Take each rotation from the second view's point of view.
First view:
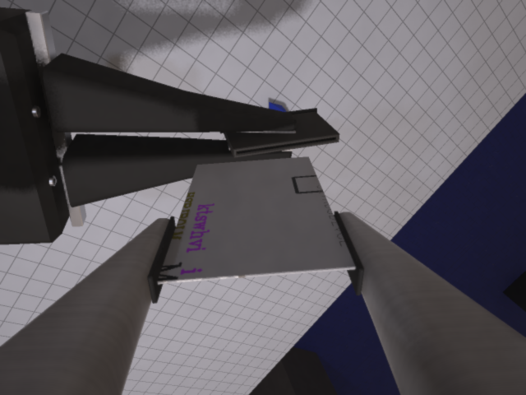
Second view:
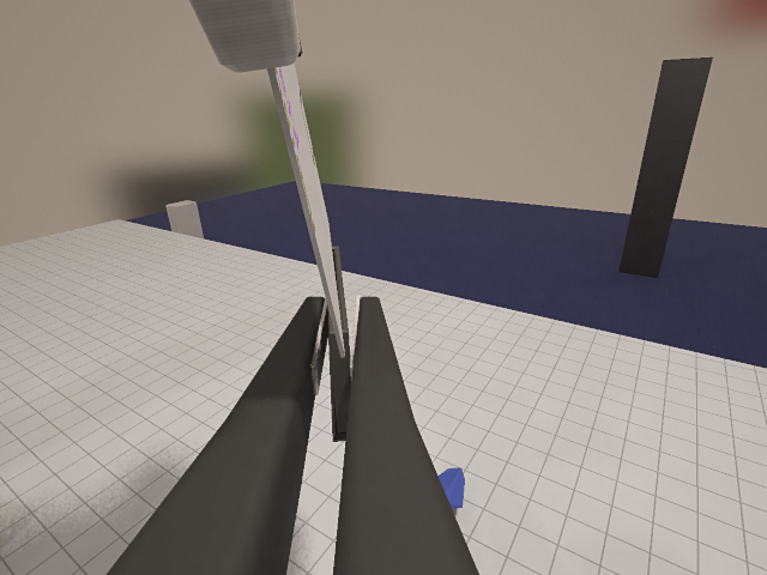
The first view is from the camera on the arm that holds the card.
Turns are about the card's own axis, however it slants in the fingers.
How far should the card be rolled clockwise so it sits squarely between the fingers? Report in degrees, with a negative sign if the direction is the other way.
3
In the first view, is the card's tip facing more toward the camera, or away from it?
Away
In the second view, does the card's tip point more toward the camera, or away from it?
Away
